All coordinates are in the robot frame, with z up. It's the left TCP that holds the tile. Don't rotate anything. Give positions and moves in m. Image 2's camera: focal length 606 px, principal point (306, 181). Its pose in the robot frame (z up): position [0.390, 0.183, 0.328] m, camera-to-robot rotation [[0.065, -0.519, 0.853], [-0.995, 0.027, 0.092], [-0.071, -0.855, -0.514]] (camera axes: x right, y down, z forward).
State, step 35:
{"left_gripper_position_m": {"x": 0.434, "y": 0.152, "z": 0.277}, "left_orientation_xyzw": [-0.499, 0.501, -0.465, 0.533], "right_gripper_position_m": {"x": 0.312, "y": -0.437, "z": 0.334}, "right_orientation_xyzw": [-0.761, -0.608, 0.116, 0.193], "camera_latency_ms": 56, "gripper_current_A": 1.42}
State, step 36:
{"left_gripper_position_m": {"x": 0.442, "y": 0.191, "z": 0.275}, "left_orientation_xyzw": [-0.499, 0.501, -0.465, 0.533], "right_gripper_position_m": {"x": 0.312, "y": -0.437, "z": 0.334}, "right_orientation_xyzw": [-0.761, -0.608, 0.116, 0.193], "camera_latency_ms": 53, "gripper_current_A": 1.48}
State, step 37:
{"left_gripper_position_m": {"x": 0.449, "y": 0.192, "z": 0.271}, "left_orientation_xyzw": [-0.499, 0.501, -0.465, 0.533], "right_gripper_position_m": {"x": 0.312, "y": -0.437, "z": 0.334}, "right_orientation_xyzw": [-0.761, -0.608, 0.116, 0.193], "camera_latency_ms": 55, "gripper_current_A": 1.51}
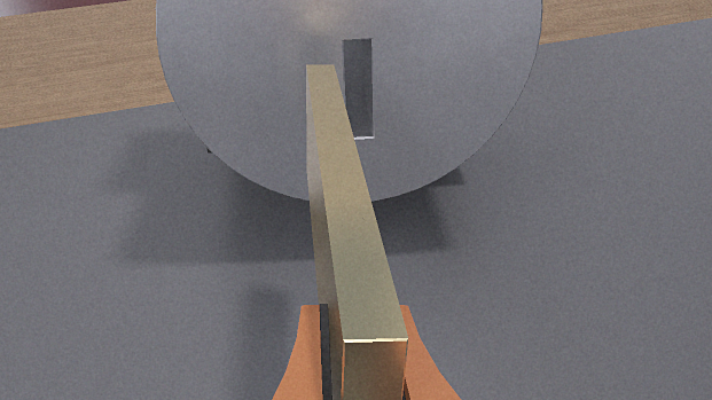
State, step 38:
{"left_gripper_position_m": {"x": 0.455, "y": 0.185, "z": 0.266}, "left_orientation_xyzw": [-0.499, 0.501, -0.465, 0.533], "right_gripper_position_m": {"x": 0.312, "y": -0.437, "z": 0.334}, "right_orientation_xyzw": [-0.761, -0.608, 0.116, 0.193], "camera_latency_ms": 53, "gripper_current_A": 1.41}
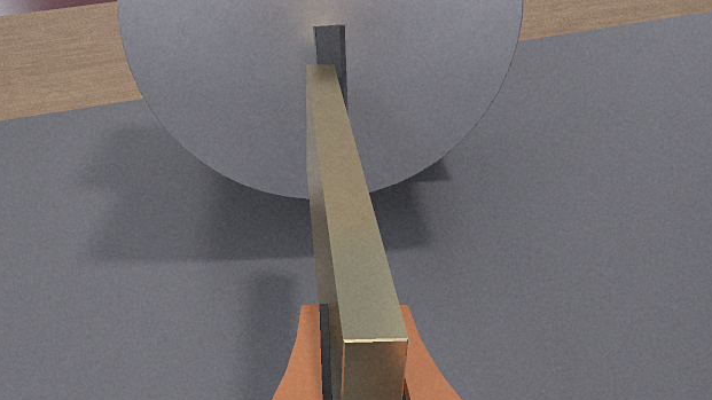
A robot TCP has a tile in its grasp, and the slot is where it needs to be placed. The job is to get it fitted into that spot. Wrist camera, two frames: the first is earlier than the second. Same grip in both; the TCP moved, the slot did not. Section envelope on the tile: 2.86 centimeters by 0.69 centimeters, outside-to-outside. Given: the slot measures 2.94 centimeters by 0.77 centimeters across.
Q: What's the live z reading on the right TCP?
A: 0.334

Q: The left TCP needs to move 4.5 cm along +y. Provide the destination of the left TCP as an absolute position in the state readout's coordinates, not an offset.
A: {"x": 0.455, "y": 0.230, "z": 0.266}
